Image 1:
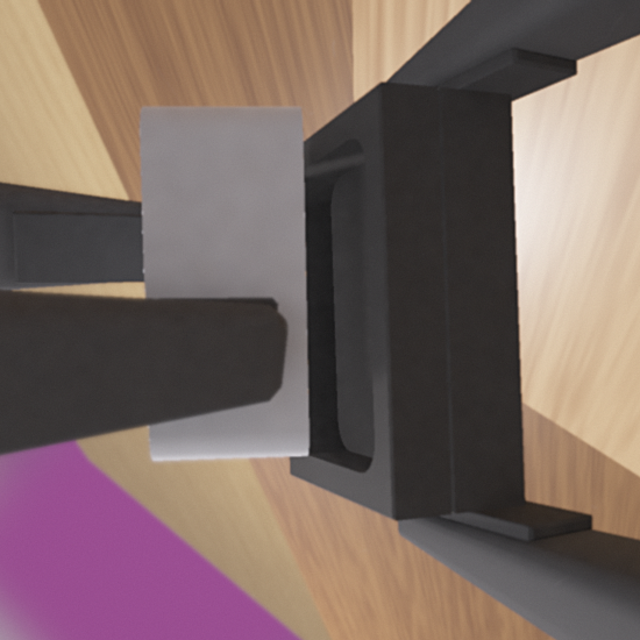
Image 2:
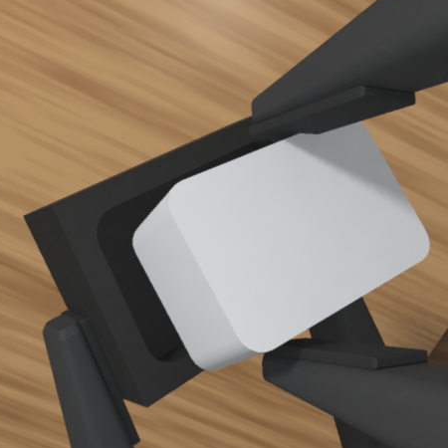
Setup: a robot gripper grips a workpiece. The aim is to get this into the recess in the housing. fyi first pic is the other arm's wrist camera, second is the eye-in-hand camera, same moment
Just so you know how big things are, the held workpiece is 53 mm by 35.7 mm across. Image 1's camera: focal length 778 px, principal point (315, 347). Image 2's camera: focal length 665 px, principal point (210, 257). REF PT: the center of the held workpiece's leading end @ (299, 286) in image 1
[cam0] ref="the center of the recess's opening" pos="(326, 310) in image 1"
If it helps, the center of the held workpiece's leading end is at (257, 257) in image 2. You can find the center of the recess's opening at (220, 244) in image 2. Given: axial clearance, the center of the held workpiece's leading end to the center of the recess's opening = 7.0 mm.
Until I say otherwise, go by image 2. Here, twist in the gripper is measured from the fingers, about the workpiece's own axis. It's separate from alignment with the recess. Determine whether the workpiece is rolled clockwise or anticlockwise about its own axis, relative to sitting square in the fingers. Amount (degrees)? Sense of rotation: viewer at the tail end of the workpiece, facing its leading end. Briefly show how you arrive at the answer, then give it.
Across its leading end, its midline runs from (221, 190) to (295, 325)
Square in the fingers, that would run from (245, 185) to (270, 333)
So it's rolled about 22° anticlockwise
Final answer: 22° anticlockwise

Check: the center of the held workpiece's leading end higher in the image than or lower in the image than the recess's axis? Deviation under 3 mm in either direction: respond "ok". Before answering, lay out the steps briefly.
Leading end at (257, 257), recess at (220, 244)
Gap along the axis ≈ 7.0 mm
Pushed straight in, it lands at (241, 258)
Its miss has a component of 15.4 px toward the bottom of the picture
Scale that way ≈ 4.2 px/mm
Offset = 15.4 / 4.2 = 3.7 mm
Final answer: Lower

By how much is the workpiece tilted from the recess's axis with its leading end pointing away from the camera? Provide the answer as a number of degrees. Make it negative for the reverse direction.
5

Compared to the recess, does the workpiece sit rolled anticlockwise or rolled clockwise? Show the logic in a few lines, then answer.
Across its leading end, its midline runs from (221, 190) to (295, 325)
Matched to the recess, that would run from (218, 191) to (298, 323)
So it's rolled about 3° clockwise
Final answer: Clockwise

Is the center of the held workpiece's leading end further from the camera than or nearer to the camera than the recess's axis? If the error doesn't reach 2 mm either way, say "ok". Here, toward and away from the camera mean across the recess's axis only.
Further

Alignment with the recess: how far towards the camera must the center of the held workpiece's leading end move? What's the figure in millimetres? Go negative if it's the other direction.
5.6

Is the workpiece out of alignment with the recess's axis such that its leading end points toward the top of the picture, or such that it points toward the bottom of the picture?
Down

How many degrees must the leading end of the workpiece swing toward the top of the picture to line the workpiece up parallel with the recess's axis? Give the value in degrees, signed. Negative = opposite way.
15

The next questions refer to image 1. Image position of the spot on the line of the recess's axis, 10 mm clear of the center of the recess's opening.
(273, 311)

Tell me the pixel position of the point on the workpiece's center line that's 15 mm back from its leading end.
(209, 287)

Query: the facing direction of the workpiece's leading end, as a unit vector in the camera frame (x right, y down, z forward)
[1.00, -0.02, 0.08]

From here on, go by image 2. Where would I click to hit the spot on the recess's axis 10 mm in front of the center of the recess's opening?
(243, 242)

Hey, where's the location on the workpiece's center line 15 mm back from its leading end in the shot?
(289, 236)

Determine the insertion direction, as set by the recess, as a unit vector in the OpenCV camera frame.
[-0.50, 0.04, 0.86]

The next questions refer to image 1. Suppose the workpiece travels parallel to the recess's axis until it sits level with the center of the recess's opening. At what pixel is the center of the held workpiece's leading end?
(337, 285)
